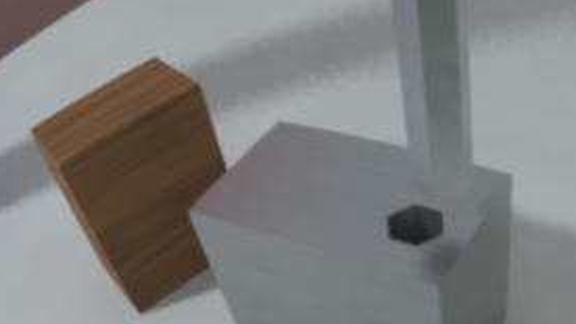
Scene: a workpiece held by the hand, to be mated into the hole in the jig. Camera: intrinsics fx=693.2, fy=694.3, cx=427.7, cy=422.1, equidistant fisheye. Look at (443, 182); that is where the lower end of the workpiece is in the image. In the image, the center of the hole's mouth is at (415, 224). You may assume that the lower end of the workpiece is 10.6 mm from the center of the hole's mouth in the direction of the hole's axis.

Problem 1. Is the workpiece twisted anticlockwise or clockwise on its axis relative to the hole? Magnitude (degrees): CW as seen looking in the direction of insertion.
Clockwise, 21 degrees

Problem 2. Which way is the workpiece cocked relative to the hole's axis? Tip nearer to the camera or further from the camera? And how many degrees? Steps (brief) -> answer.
If it were straight, the workpiece would be seen about 51° from end-on
It's seen about 50° from end-on
Its top leans 51 - 50 = 1° nearer to the camera, so its tip points further from the camera
So: Further, 1 degree

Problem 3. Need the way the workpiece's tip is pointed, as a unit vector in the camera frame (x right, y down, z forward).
[0.07, 0.51, 0.86]

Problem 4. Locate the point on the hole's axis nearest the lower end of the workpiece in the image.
(411, 184)

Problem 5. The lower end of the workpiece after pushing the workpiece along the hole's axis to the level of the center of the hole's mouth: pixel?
(445, 223)
